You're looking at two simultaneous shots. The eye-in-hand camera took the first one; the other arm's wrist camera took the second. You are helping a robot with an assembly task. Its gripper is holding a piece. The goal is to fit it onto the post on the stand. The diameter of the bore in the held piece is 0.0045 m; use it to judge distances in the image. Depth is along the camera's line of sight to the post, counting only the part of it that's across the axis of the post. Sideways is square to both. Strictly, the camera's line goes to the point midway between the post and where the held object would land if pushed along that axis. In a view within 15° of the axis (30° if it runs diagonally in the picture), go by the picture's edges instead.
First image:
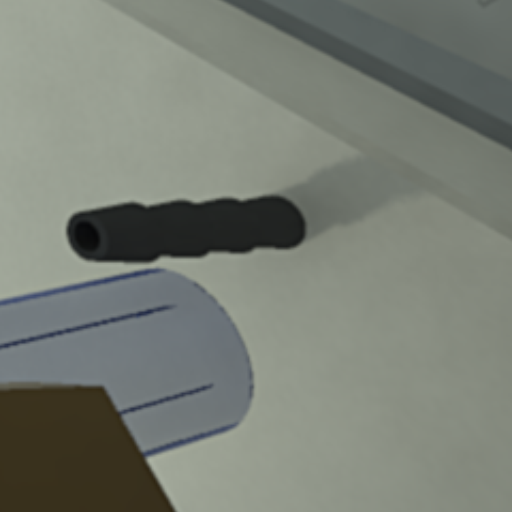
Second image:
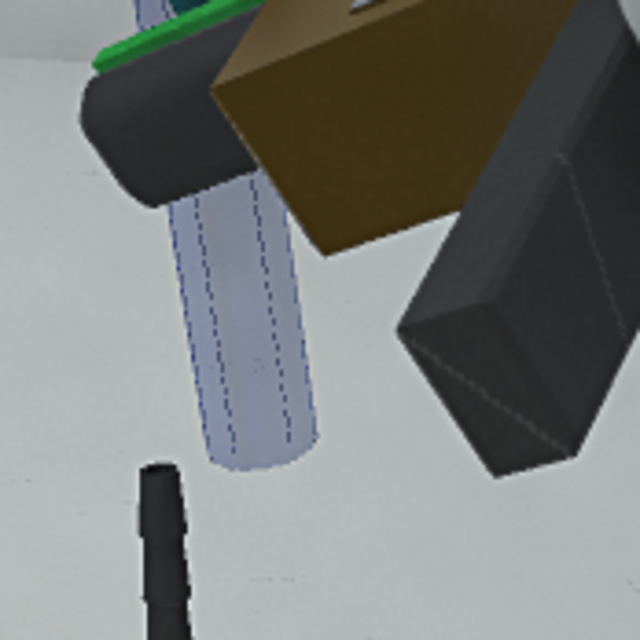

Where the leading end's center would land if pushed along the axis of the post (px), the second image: x=263, y=478
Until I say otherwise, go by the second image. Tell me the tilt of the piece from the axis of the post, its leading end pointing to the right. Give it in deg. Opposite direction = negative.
5
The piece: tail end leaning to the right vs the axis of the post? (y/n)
No
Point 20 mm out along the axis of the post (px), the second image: x=144, y=243
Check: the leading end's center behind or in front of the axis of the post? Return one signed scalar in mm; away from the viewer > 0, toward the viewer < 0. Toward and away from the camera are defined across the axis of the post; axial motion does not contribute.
-4.1
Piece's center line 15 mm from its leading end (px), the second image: x=237, y=282
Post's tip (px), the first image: x=86, y=236
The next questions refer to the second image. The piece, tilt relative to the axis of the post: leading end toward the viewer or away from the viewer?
Away
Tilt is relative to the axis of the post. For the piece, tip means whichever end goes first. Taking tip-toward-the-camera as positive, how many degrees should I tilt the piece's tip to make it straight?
6 degrees
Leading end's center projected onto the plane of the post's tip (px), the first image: x=210, y=342
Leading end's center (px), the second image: x=262, y=446
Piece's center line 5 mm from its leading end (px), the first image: x=124, y=362
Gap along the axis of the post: 2.8 mm
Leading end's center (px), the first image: x=182, y=347
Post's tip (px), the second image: x=159, y=469
